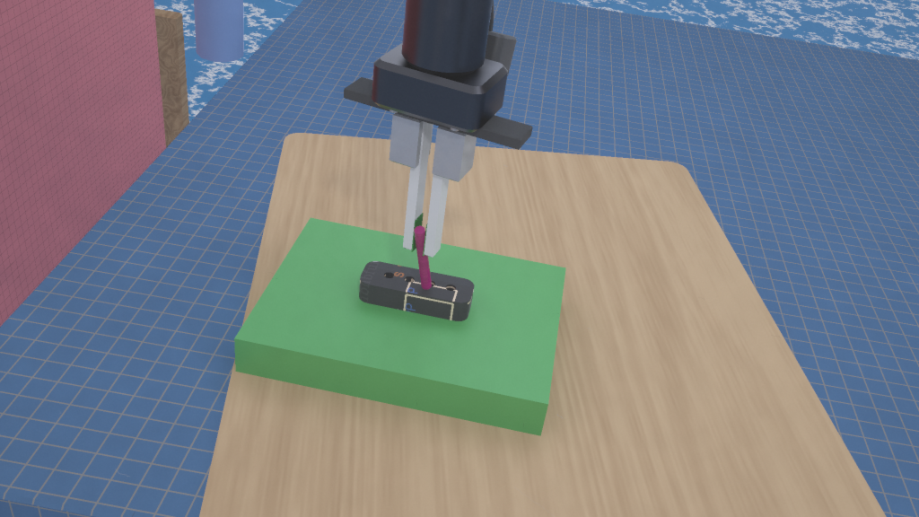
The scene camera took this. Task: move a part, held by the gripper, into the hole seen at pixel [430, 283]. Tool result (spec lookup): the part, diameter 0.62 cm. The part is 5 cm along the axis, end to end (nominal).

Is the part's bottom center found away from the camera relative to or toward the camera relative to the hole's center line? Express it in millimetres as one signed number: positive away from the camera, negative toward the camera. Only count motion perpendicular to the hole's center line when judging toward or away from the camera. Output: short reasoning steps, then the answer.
Bottom at (426, 285), hole at (430, 283)
Gap along the axis ≈ 2.5 mm
Pushed straight in, it lands at (426, 288)
Its miss has a component of 5.9 px toward the camera
Scale that way ≈ 0.97 px/mm
Offset = 5.9 / 0.97 = 6.1 mm
So: -6.1
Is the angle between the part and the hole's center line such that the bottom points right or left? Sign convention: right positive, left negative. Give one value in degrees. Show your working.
Bottom at (426, 285)
30 mm back along its center line: (422, 253)
If it were straight, that would be at (431, 244)
The difference has a component of 7.8 px left
At about 1.72 px/mm, that's 7.8 / 1.72 = 4.5 mm
Its back end leans asin(4.5 / 30) = 9° that way, so its bottom points right
So: 9
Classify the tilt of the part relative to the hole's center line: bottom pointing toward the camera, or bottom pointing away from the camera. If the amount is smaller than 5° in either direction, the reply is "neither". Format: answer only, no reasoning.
away
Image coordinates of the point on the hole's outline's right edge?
(435, 284)
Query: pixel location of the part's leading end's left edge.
(421, 285)
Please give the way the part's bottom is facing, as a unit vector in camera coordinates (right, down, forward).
[0.05, 0.65, 0.76]
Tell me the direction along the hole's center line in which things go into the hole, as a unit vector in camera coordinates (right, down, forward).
[-0.12, 0.82, 0.56]
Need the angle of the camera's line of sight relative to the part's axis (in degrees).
39
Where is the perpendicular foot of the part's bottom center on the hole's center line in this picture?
(430, 280)
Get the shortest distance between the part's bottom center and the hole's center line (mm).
6.4
